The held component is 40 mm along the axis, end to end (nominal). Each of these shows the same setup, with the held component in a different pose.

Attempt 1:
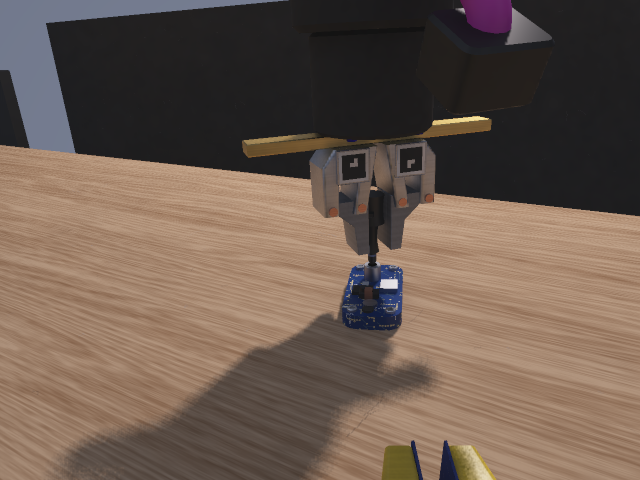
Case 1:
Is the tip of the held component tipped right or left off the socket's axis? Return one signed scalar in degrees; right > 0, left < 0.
0
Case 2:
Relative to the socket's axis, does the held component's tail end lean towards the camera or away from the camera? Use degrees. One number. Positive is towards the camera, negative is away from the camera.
0
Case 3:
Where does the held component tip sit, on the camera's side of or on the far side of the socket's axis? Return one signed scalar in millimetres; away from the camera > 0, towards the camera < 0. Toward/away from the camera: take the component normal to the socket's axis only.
0.0
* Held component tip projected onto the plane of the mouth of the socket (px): (372, 264)

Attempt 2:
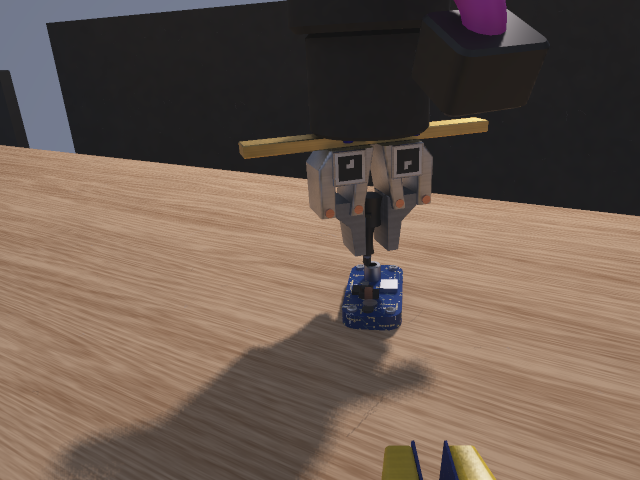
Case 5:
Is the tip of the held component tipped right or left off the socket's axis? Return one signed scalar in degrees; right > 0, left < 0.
-3
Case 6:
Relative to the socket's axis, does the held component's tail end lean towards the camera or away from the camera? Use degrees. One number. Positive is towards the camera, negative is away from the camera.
-1
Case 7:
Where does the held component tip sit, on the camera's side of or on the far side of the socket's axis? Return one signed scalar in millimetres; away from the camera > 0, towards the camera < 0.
-1.1
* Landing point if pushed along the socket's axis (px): (366, 265)
